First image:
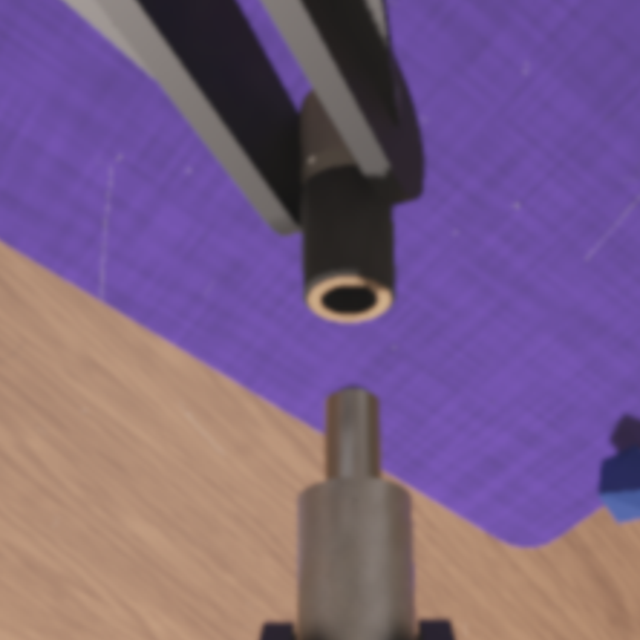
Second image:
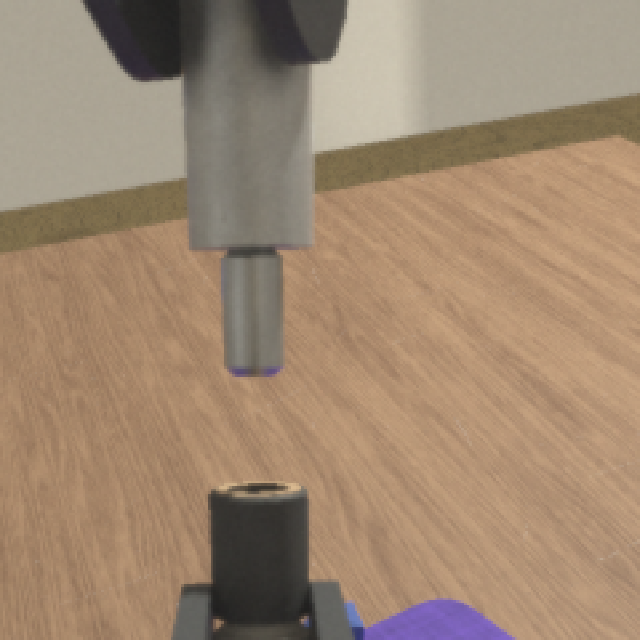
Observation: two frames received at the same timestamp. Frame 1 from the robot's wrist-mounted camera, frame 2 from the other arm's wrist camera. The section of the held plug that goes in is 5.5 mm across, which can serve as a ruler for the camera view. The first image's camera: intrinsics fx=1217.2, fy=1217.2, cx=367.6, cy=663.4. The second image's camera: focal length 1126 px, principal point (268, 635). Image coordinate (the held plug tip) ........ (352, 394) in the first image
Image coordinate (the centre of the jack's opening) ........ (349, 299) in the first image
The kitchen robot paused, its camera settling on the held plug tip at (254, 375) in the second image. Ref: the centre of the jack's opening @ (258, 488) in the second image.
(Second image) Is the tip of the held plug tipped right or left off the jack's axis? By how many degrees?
0°

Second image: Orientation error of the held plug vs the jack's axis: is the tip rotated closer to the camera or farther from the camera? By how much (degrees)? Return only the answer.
0°
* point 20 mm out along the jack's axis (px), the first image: (353, 487)
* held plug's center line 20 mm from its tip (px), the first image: (356, 590)
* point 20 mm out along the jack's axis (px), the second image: (252, 264)
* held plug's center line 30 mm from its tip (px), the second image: (245, 7)
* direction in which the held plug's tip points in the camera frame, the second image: [0.02, 0.96, 0.28]
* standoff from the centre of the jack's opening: 10.3 mm
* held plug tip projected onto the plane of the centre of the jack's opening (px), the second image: (257, 488)
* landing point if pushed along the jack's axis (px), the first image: (350, 299)
